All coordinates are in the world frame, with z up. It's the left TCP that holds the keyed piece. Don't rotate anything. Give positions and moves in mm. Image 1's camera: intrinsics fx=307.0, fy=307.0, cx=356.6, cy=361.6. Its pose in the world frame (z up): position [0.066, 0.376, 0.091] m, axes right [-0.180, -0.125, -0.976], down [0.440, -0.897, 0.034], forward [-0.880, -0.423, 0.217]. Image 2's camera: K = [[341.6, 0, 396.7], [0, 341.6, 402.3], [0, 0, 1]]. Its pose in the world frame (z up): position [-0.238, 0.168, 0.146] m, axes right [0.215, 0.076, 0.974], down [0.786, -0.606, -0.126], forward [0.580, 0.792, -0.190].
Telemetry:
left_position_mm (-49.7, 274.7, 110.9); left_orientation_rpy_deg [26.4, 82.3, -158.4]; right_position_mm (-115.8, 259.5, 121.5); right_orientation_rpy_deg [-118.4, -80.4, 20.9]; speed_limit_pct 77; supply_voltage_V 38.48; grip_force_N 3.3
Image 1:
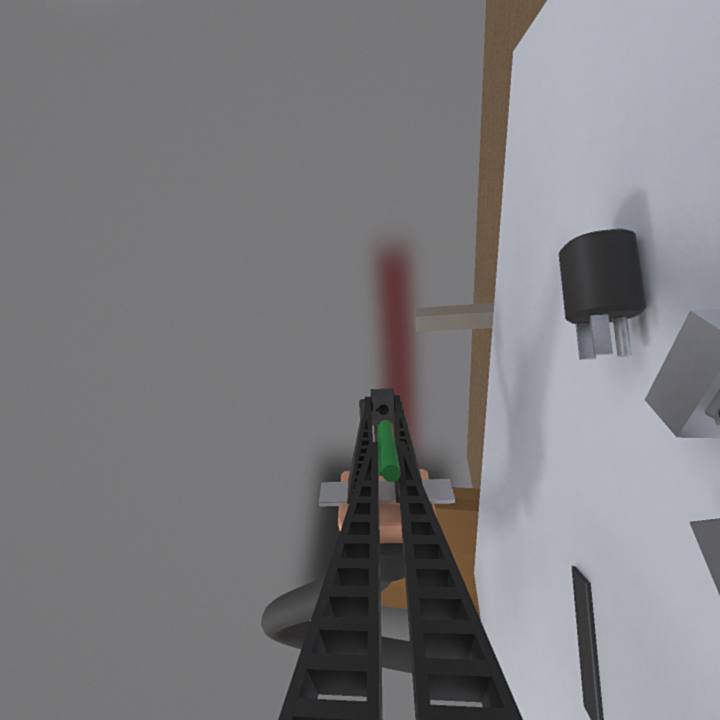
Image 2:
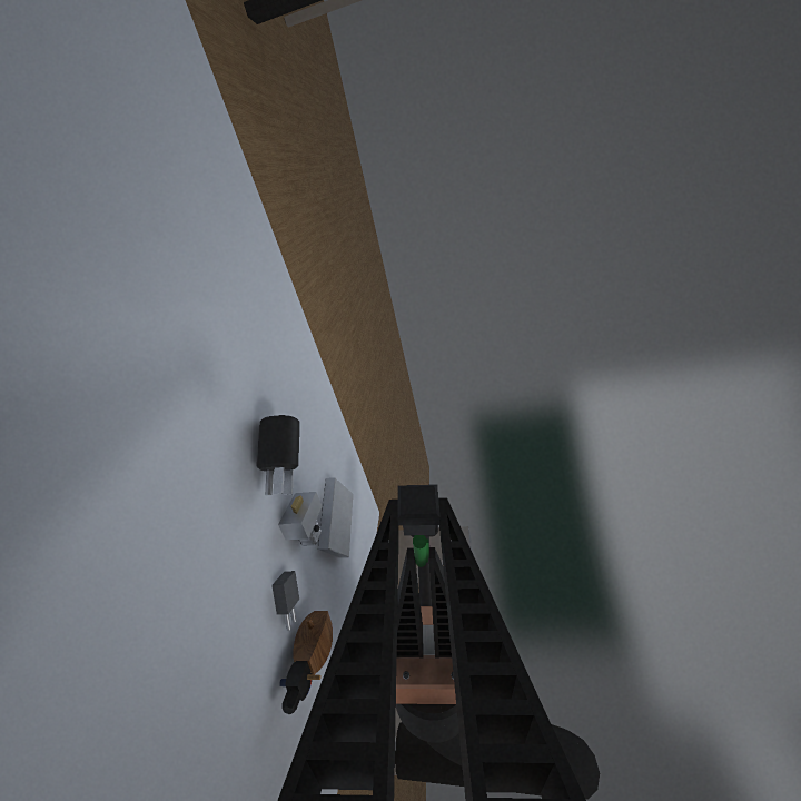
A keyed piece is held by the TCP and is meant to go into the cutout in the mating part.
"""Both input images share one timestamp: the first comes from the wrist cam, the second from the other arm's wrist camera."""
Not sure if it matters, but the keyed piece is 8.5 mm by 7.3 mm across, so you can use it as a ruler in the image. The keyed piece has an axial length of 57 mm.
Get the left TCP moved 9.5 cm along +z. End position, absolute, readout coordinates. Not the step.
(-49.7, 274.7, 205.9)
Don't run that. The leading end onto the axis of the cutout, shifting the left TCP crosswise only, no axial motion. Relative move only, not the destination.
(0.0, 0.1, 0.0)
